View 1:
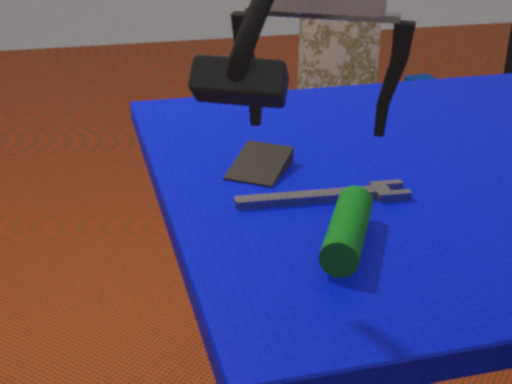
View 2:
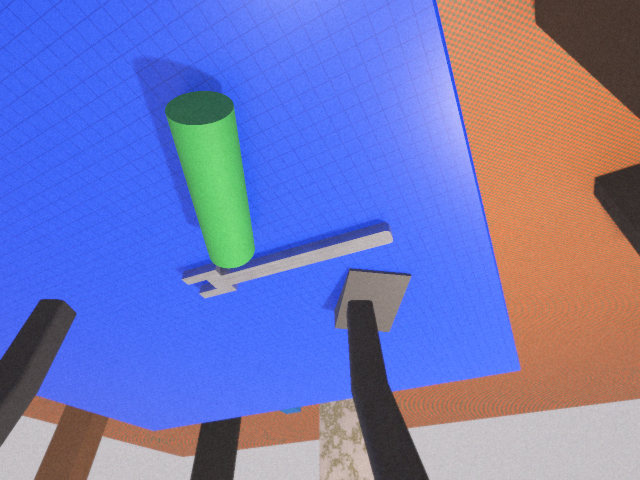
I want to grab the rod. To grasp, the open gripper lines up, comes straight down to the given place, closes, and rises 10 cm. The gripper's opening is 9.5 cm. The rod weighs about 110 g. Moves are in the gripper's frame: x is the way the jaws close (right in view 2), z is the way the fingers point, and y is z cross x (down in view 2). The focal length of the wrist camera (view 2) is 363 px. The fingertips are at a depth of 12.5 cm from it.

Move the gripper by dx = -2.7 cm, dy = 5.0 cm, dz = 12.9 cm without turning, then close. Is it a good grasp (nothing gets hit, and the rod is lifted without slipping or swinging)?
Yes

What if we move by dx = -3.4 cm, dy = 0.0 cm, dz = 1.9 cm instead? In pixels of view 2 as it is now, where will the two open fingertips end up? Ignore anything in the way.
(2, 262) and (254, 263)

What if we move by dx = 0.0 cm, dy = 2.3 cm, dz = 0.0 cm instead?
(101, 338) and (343, 338)
